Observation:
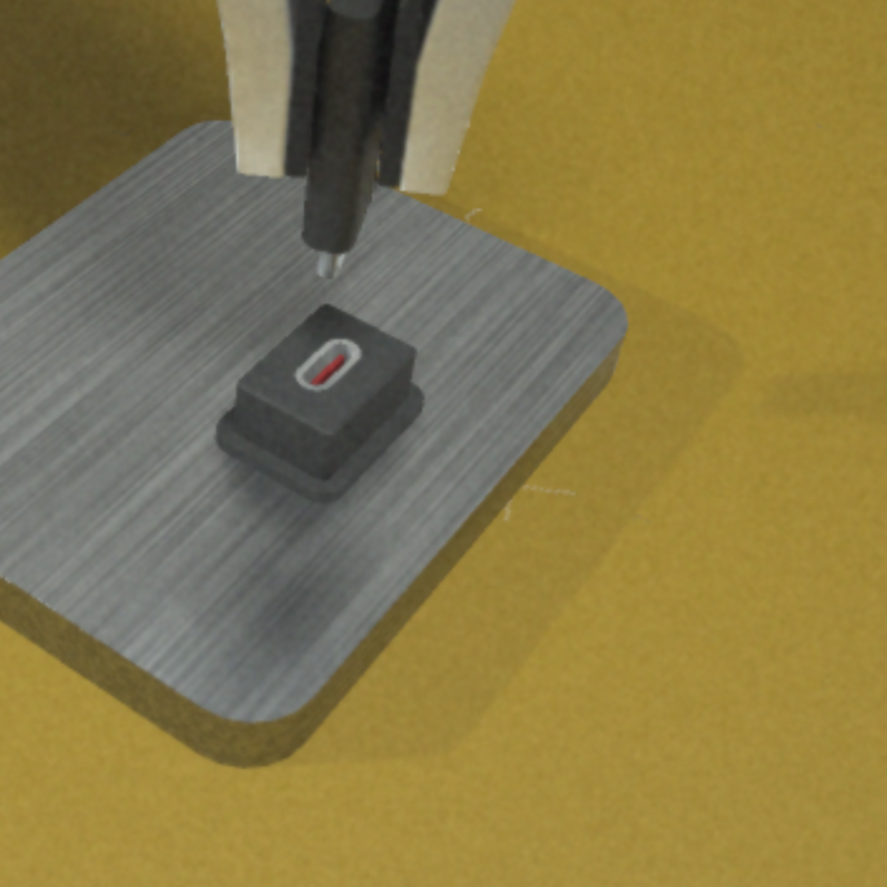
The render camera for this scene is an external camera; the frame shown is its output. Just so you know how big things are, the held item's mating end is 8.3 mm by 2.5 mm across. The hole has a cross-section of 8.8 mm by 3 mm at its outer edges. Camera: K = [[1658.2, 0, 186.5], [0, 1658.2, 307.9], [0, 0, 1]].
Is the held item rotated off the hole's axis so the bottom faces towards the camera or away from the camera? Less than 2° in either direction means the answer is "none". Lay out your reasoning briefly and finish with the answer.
If it were straight, the held item would be seen about 52° from end-on
It's seen about 43° from end-on
Its top leans 52 - 43 = 9° towards the camera, so its bottom points away from the camera
Final answer: away
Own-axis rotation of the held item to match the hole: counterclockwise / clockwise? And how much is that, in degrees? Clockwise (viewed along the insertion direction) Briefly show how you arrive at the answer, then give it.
Across its bottom, its midline runs from (324, 252) to (344, 257)
Matched to the hole, that would run from (325, 250) to (343, 259)
So it's rolled about 18° counterclockwise
Final answer: 18° clockwise
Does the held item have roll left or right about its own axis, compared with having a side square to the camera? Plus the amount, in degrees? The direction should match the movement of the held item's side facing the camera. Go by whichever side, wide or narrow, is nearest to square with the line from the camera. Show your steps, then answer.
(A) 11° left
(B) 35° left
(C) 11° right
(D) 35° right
Across its bottom, its midline runs from (324, 252) to (344, 257)
Square to the camera, that would run from (324, 254) to (344, 256)
So it's rolled about 11° left
Final answer: A
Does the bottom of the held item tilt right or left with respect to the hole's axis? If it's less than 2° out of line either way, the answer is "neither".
neither
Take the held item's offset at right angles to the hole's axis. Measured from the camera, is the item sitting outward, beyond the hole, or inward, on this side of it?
Outward
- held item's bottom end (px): (334, 255)
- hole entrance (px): (328, 364)
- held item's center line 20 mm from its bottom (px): (347, 133)
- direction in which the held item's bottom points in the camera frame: [0.00, 0.65, 0.76]
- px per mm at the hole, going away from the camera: 5.5
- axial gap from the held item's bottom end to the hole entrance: 10.2 mm
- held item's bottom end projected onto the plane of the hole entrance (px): (325, 319)
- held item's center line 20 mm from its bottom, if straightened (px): (353, 117)
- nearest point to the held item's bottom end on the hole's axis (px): (337, 300)
